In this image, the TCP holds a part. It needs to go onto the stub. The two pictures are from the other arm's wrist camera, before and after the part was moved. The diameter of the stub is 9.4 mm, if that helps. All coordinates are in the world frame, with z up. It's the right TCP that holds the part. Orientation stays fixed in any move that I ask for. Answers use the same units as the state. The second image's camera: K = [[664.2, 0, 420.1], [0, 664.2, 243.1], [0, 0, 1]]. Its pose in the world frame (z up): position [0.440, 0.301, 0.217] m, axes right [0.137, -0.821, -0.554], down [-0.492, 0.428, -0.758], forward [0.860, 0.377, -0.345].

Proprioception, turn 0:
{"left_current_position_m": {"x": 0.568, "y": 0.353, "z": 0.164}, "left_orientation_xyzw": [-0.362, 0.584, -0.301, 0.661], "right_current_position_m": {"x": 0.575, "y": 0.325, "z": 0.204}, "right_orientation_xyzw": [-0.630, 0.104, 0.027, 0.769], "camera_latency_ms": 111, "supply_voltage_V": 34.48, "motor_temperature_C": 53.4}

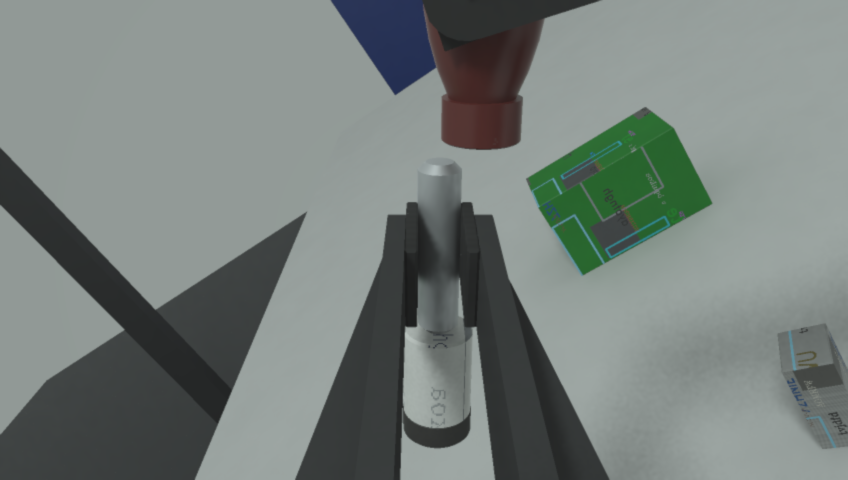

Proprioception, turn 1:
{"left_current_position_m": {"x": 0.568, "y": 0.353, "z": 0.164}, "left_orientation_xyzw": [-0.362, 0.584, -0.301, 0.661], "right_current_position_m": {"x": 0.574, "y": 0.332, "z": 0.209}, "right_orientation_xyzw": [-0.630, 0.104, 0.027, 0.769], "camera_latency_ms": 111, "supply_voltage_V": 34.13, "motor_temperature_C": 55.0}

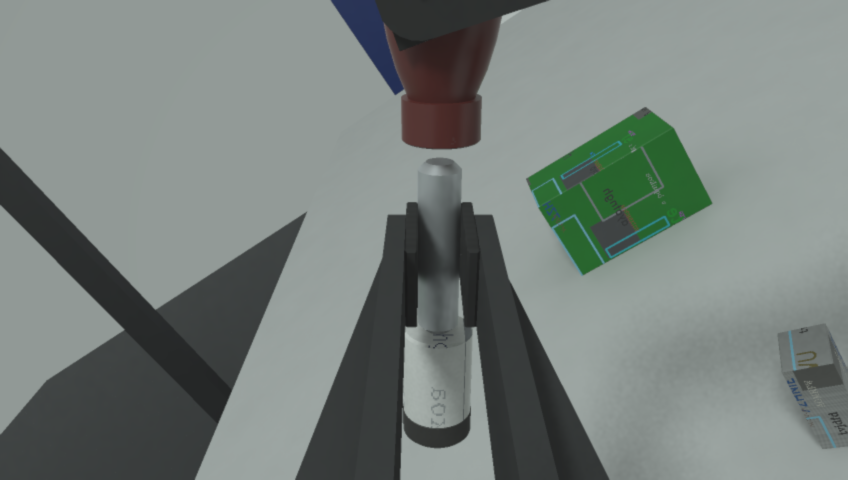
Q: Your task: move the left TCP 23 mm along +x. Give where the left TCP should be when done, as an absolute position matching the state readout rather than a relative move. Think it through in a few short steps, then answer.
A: Now at {"x": 0.568, "y": 0.353, "z": 0.164}
Move by {"x": 0.023, "y": 0.000, "z": 0.000}
x: 0.568 + 0.023 = 0.591
y: 0.353 + 0.000 = 0.353
z: 0.164 + 0.000 = 0.164
Answer: {"x": 0.591, "y": 0.353, "z": 0.164}
